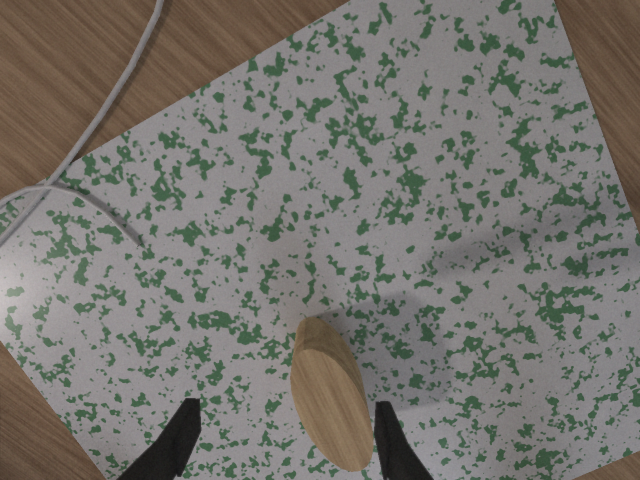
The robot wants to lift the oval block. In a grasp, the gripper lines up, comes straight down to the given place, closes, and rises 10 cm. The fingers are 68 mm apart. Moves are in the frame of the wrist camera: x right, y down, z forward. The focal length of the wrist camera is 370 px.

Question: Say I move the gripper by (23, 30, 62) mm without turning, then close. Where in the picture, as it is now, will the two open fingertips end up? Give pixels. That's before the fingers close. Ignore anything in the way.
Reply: (277, 415) and (399, 417)

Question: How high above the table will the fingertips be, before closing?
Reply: 32 mm

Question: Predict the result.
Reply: It's held firmly, and lifts cleanly.
